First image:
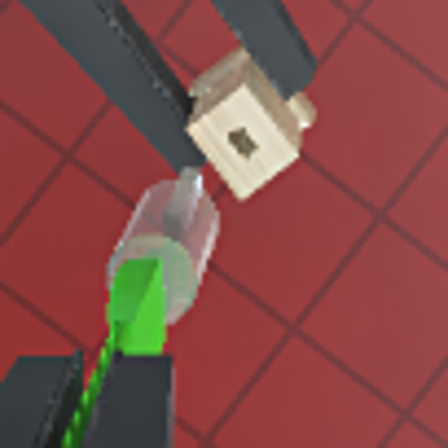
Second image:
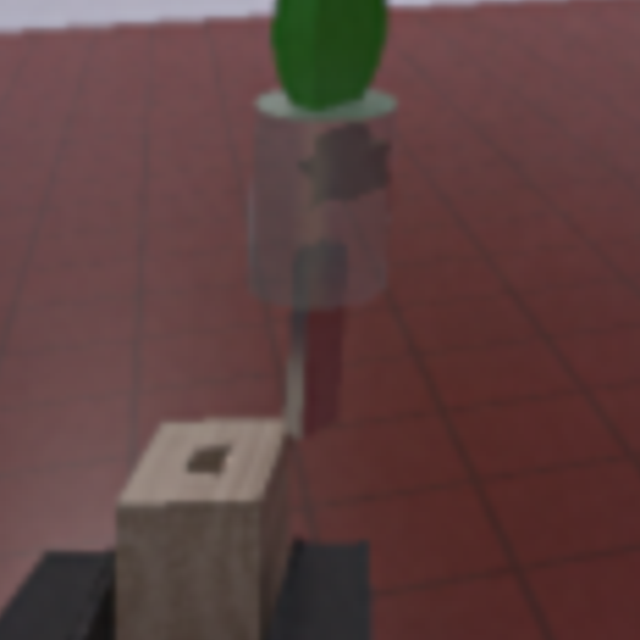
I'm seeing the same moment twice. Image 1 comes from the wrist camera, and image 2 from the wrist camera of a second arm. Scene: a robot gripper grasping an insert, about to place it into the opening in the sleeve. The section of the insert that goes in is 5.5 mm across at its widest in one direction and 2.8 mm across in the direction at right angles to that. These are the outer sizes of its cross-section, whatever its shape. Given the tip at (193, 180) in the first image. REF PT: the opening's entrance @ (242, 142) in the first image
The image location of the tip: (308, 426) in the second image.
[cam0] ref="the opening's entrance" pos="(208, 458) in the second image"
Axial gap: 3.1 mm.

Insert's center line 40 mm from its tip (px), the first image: (134, 320)
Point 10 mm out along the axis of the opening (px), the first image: (237, 168)
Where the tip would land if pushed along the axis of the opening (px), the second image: (308, 459)
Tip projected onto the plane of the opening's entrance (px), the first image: (196, 173)

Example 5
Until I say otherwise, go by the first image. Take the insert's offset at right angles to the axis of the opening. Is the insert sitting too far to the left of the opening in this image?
Yes

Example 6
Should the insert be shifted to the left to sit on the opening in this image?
No

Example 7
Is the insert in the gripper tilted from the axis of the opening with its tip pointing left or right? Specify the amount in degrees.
Right, 3°

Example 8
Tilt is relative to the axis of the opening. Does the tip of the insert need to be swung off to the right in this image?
No.

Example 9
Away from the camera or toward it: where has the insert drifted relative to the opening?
Away from it

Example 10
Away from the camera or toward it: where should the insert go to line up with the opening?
Toward it

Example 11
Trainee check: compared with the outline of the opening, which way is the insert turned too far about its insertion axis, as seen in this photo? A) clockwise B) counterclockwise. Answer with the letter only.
A

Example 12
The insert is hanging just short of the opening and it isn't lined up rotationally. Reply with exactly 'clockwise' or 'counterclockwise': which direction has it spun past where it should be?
clockwise

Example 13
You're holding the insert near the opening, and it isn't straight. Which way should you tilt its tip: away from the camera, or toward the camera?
away

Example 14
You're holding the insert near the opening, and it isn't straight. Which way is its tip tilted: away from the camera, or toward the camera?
toward
